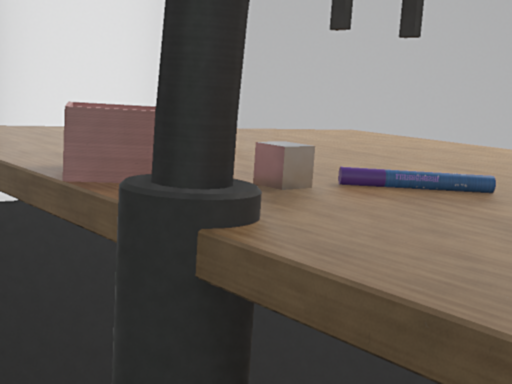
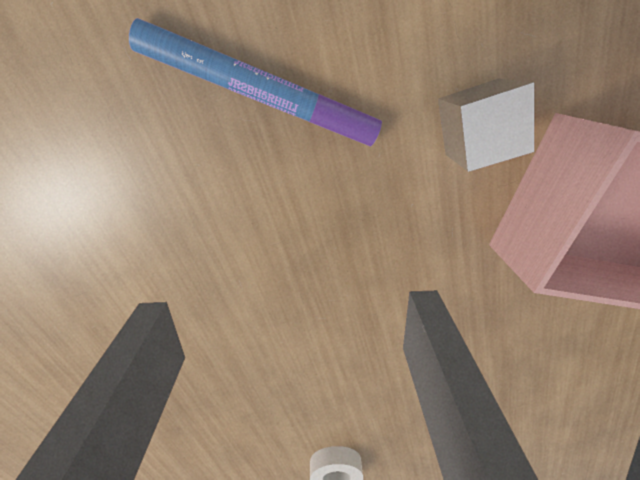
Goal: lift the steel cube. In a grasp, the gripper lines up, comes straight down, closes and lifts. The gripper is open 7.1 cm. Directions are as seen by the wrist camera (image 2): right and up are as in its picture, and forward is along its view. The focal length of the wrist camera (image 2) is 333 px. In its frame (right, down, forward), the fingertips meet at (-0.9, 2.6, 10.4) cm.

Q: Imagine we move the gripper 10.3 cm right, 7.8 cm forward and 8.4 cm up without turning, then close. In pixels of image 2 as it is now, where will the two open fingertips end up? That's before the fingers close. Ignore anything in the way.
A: (427, 137) and (557, 131)

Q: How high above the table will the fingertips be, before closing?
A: 3.1 cm

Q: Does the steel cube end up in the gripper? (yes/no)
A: yes
